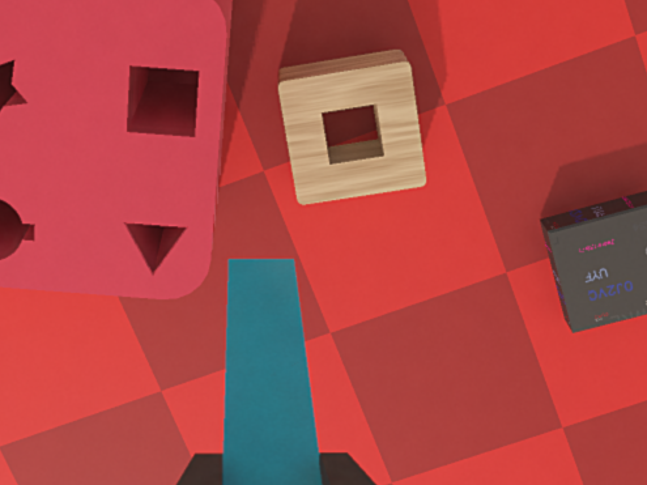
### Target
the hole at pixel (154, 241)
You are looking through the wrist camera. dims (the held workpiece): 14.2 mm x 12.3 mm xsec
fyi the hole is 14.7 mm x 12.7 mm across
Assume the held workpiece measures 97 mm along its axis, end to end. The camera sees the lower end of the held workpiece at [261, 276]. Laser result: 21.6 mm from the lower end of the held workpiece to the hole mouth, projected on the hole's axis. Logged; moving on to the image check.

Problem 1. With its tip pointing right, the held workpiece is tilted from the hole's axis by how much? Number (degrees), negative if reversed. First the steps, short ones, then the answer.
Tip at [261, 276]
50 mm back along its center line: [266, 396]
If it were straight, that would be at [260, 406]
The difference has a component of 4.8 px right
At about 5.88 px/mm, that's 4.8 / 5.88 = 0.8 mm
Its tail end leans asin(0.8 / 50) = 1° that way, so its tip points left
Answer: -1
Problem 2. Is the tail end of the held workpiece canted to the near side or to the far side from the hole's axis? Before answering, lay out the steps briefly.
If it were straight, the held workpiece would be seen about 26° from end-on
It's seen about 24° from end-on
Its tail end leans 26 - 24 = 2° to the near side, so its tip points to the far side
Answer: near side
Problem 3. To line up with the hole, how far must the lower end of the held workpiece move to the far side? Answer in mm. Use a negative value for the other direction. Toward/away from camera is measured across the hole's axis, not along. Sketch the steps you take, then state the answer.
Tip at [261, 276], hole at [154, 241]
Gap along the axis ≈ 21.6 mm
Pushed straight in, it lands at [261, 236]
Its miss has a component of 18.5 px to the near side
Scale that way ≈ 3.9 px/mm
Offset = 18.5 / 3.9 = 4.7 mm
Answer: 4.7
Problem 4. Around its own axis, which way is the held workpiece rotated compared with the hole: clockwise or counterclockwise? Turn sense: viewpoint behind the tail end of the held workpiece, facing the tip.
counterclockwise
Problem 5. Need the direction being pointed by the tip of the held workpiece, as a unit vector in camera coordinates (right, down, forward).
[0.00, -0.21, 0.98]
